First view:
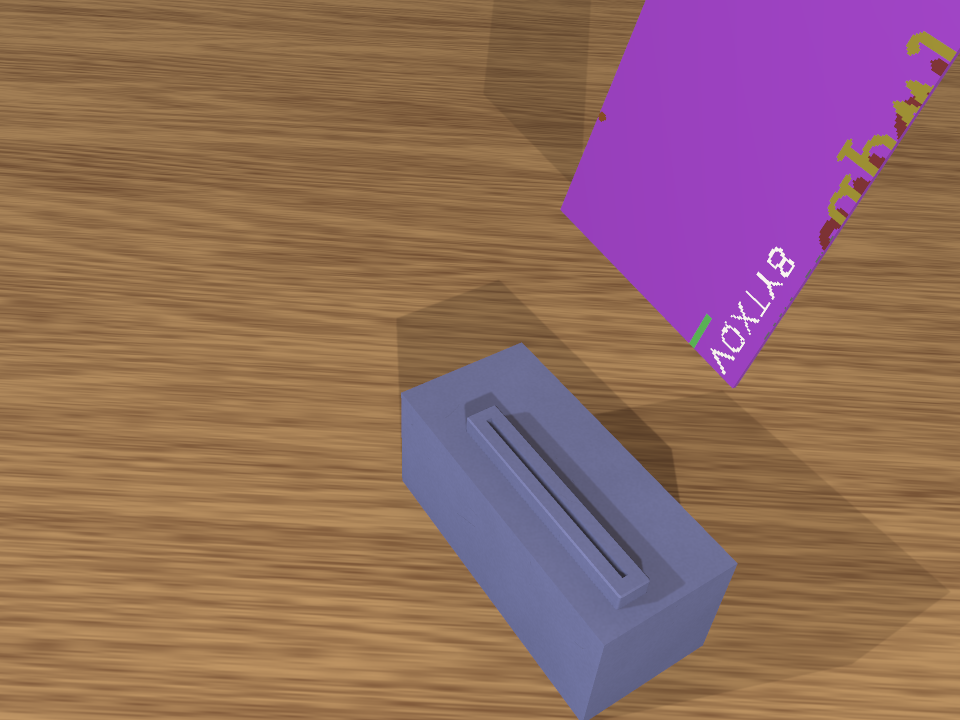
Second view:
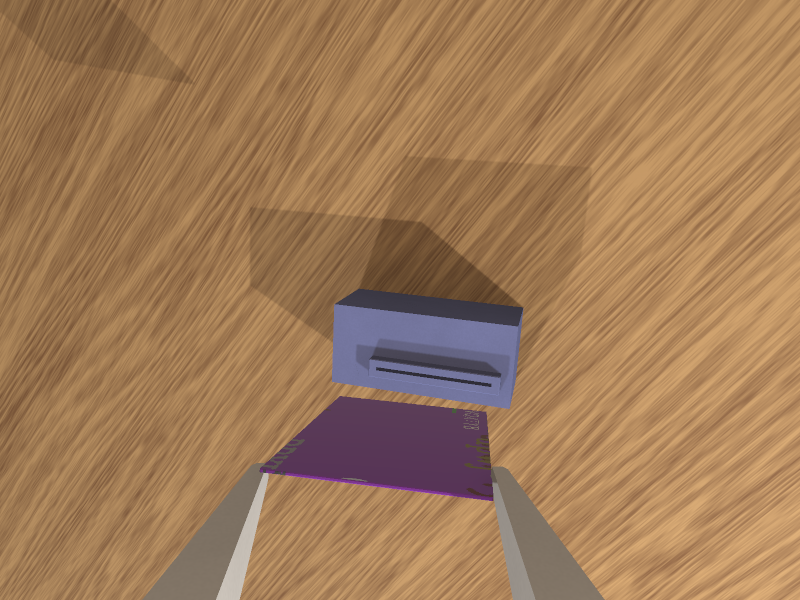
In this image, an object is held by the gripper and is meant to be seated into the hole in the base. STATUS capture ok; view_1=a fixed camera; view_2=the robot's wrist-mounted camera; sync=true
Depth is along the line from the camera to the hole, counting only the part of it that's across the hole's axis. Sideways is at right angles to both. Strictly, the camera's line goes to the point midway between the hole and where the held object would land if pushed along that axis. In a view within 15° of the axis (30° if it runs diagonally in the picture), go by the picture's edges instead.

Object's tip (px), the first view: [641, 292]
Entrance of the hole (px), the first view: [552, 492]
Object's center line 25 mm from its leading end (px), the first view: [695, 188]
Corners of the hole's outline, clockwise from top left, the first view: [487, 422], [492, 419], [626, 572], [620, 575]
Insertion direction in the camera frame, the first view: [-0.05, 0.72, 0.69]
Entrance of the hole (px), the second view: [432, 376]
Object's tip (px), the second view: [412, 404]
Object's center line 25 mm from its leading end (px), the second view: [404, 421]
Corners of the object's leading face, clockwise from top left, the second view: [343, 396], [482, 411], [482, 413], [343, 398]
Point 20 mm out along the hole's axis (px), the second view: [423, 392]
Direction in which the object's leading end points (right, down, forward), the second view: [0.12, -0.04, 0.99]
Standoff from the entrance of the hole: 60.0 mm
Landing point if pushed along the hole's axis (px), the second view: [442, 355]
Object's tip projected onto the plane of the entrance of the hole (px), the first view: [598, 484]
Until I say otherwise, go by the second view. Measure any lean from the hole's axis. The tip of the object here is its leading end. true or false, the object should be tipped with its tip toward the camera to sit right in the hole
true
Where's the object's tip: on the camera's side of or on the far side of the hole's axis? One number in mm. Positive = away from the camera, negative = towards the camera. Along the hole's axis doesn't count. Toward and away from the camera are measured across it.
-11.8
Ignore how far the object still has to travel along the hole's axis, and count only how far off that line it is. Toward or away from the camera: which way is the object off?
Toward the camera
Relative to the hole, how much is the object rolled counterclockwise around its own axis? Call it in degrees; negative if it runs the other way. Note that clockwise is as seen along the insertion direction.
1
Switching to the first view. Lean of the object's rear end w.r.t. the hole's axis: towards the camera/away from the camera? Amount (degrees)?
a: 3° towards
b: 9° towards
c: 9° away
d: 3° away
d
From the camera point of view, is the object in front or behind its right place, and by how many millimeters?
Behind, 5.2 mm
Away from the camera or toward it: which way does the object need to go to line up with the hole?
toward
